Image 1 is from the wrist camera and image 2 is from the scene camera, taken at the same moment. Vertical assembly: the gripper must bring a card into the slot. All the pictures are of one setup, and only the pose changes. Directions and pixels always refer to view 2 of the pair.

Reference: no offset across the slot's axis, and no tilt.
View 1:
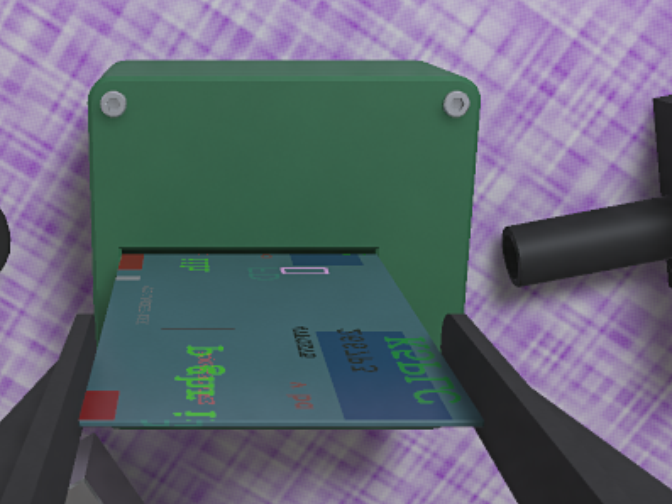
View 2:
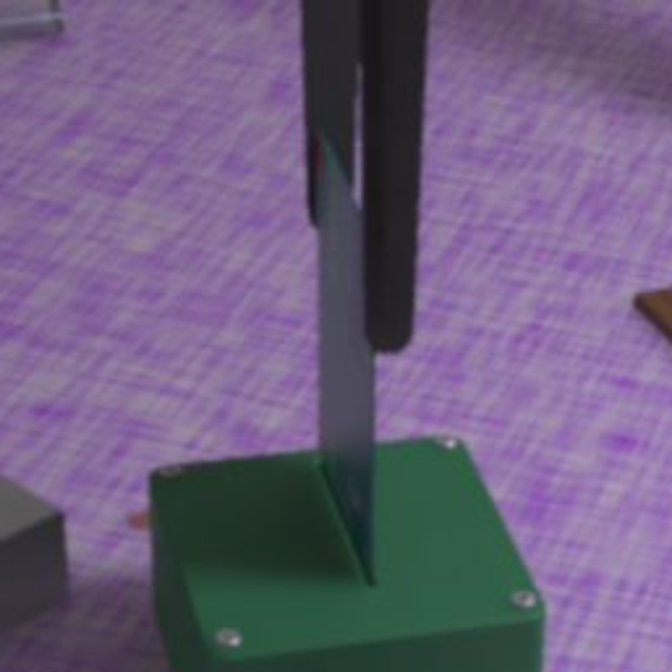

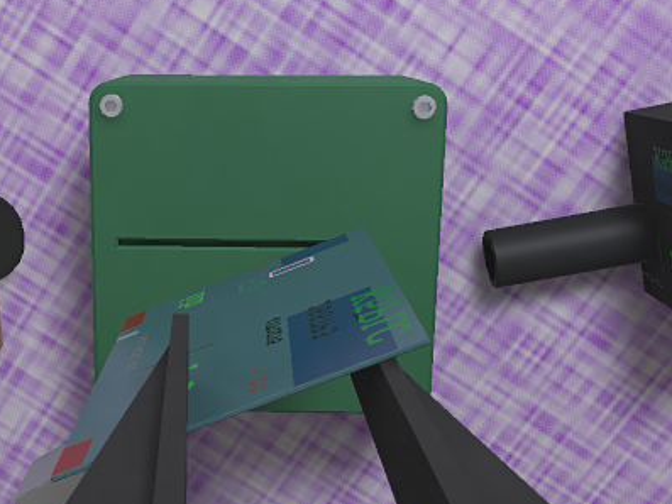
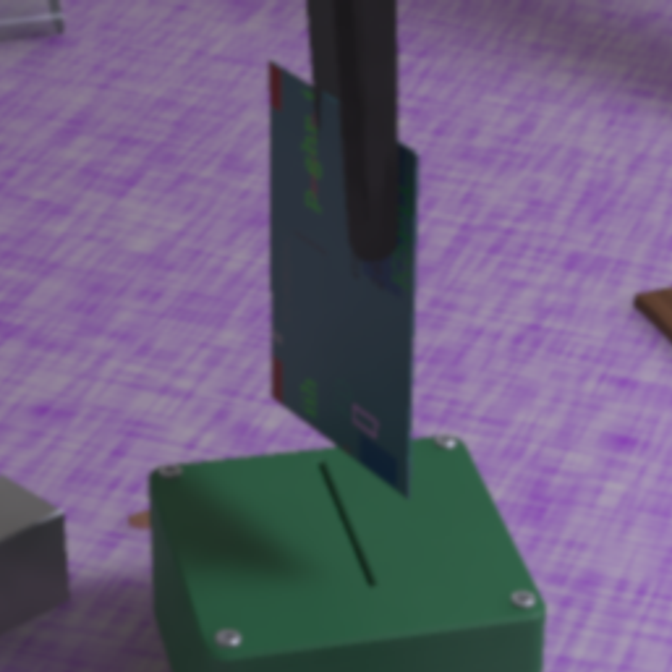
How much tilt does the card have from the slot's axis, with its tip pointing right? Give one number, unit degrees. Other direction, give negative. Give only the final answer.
0
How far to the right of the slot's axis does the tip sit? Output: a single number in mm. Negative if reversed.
-1.4
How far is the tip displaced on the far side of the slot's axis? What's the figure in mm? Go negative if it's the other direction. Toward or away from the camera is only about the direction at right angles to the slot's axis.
-2.8
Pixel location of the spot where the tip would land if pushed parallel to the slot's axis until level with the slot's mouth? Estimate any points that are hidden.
[338, 527]
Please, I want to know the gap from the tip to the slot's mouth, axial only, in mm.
22.3 mm

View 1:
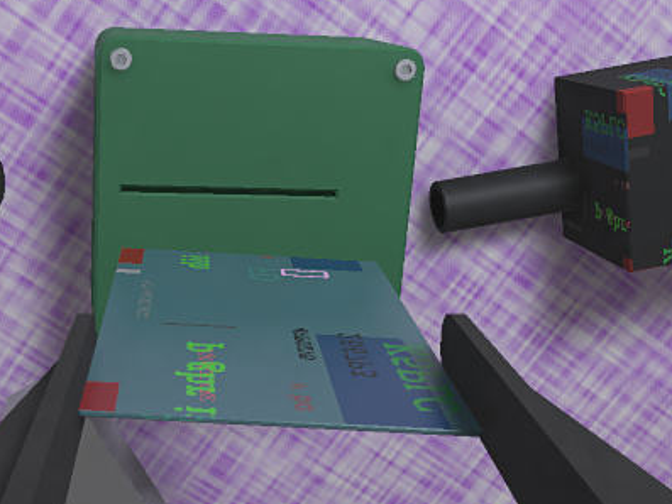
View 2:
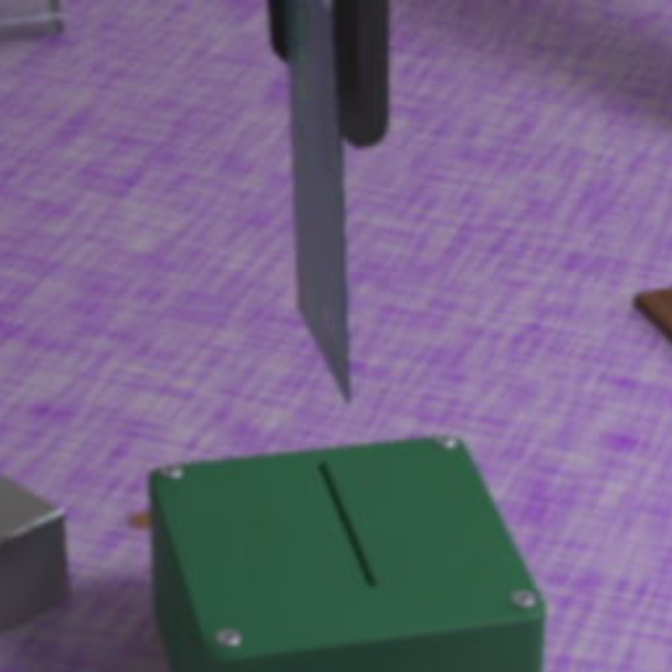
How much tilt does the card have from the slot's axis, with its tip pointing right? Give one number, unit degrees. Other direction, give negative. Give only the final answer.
2
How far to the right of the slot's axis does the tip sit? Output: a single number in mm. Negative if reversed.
-5.0
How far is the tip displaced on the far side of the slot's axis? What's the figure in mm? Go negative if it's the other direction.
0.8
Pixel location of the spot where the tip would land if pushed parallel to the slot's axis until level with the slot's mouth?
[323, 518]
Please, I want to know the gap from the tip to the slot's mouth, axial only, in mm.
44.9 mm

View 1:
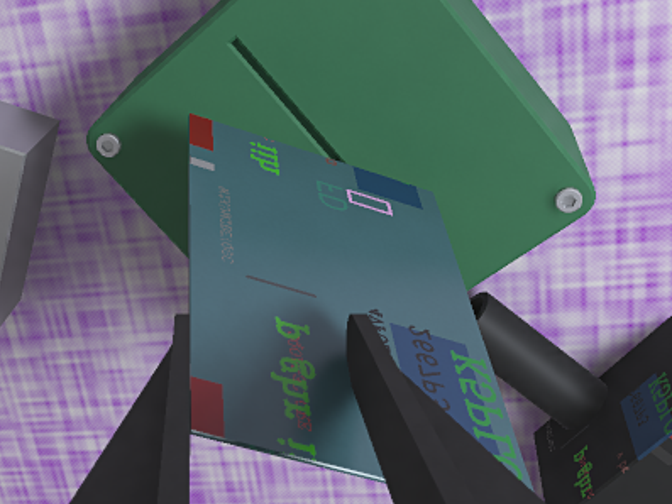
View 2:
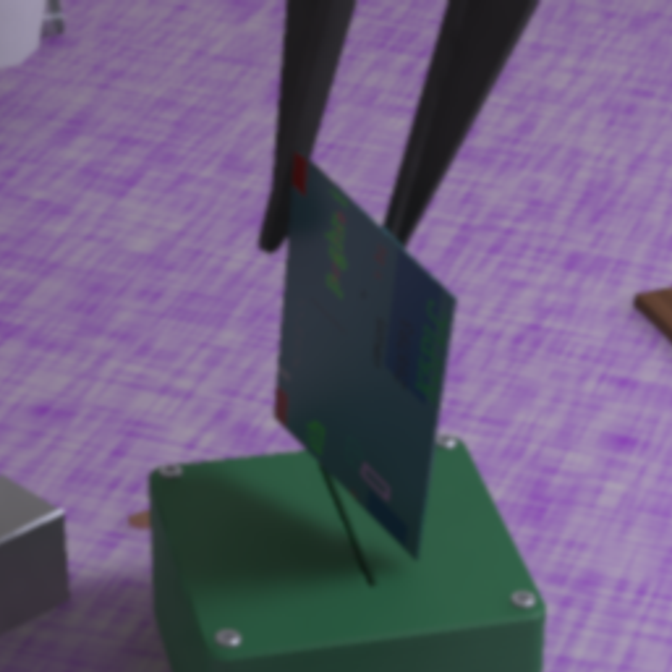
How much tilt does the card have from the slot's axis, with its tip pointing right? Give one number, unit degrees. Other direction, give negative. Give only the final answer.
-4
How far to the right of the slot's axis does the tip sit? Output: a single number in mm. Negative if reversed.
0.0
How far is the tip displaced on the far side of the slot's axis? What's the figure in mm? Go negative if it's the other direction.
0.0
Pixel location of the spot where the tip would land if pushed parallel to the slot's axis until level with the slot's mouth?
[344, 520]
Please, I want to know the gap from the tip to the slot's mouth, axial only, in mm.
9.2 mm

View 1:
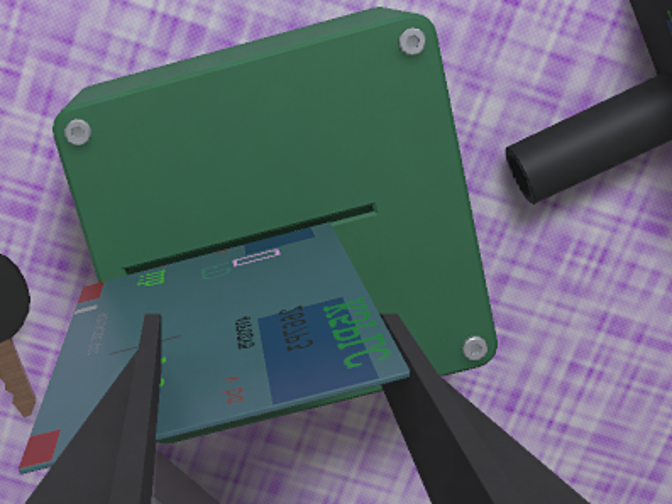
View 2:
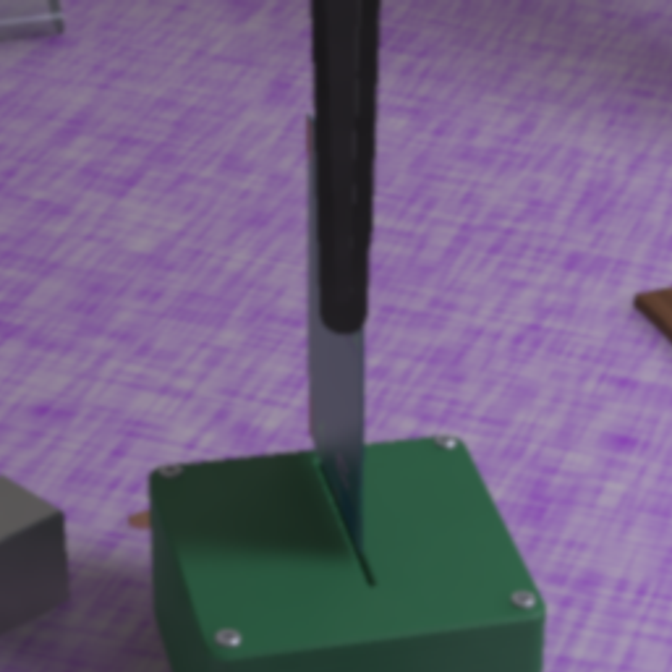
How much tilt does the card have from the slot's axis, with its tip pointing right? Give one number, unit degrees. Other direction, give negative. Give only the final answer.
0
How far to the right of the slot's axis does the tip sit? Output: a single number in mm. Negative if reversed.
-2.3
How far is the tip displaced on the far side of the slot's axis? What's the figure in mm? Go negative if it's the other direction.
9.3
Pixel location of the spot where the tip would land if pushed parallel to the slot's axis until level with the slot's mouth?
[334, 499]
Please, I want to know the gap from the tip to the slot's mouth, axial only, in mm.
2.3 mm
